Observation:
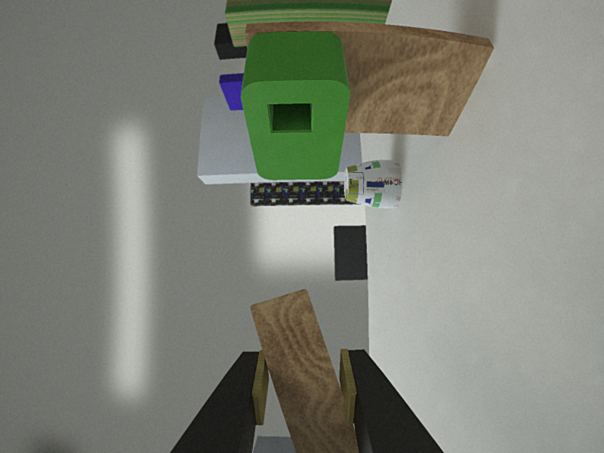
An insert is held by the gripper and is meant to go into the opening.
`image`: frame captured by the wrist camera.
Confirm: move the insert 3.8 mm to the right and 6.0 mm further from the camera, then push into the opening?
Not yet. Tilt the insert's rear end 17° to the left, pivoting on its leading end. Then make that move, and push it straight in.
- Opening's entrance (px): (291, 118)
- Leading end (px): (279, 301)
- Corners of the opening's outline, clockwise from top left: (269, 105), (312, 104), (311, 131), (272, 132)
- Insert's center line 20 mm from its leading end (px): (299, 362)
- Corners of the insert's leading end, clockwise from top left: (252, 304), (303, 288), (303, 298), (258, 312)
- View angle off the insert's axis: 79°
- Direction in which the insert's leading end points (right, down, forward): [-0.31, -0.88, 0.37]
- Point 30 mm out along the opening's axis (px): (291, 178)
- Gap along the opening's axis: 78.2 mm
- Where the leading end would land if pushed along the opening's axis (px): (282, 109)
